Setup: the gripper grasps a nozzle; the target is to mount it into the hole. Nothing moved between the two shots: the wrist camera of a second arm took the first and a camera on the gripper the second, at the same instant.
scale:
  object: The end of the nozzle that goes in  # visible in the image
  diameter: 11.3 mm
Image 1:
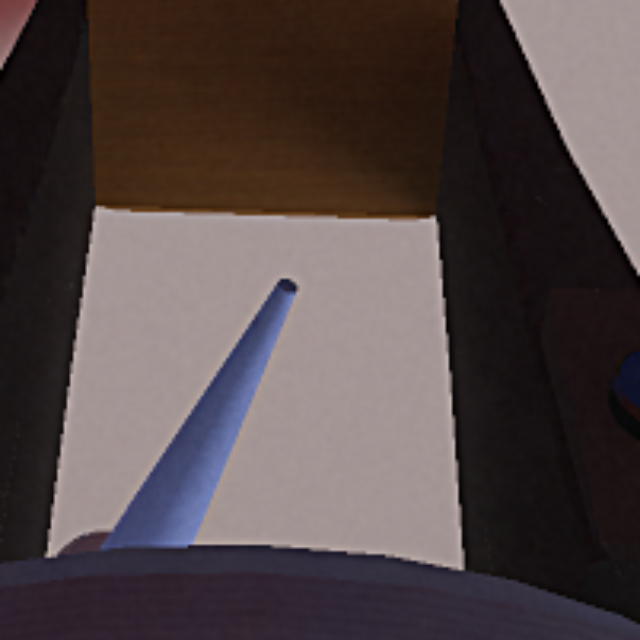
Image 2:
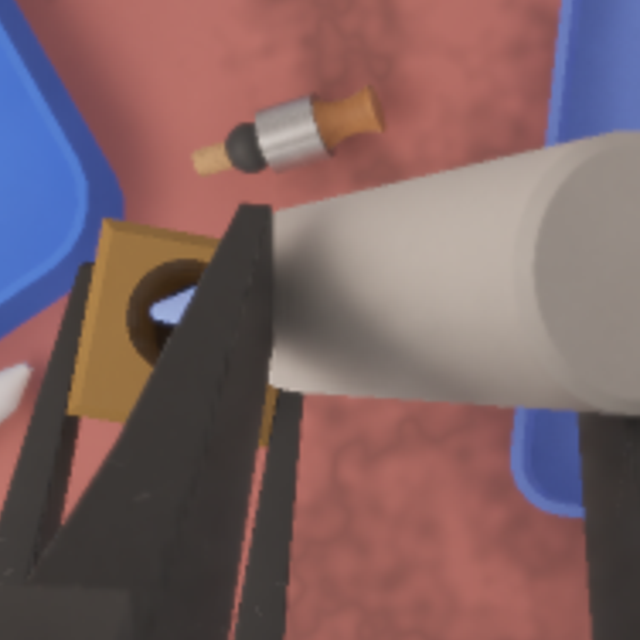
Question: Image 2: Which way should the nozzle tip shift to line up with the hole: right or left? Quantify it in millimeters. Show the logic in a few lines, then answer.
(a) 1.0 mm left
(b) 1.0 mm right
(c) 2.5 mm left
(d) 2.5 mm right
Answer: Leading end at [159, 311], hole at [186, 317]
Gap along the axis ≈ 20.5 mm
Pushed straight in, it lands at [169, 318]
Its miss has a component of 16.7 px left
Scale that way ≈ 6.71 px/mm
Offset = 16.7 / 6.71 = 2.5 mm
Final answer: d
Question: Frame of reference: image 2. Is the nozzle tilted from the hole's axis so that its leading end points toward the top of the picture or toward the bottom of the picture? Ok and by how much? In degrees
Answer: up, 1°
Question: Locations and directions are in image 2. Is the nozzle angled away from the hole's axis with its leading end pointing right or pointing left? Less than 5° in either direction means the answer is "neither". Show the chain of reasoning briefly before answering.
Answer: Leading end at [159, 311]
50 mm back along its center line: [287, 301]
If it were straight, that would be at [124, 288]
The difference has a component of 162.6 px right
At about 9.46 px/mm, that's 162.6 / 9.46 = 17.2 mm
Its rear end leans asin(17.2 / 50) = 20° that way, so its leading end points left
Final answer: left
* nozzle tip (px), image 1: [287, 285]
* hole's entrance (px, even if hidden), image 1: [270, 122]
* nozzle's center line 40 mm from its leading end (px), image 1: [164, 518]
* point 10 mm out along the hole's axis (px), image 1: [267, 202]
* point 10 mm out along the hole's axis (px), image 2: [182, 314]
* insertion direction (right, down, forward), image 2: [-0.09, 0.05, 0.99]
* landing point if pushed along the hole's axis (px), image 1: [294, 125]
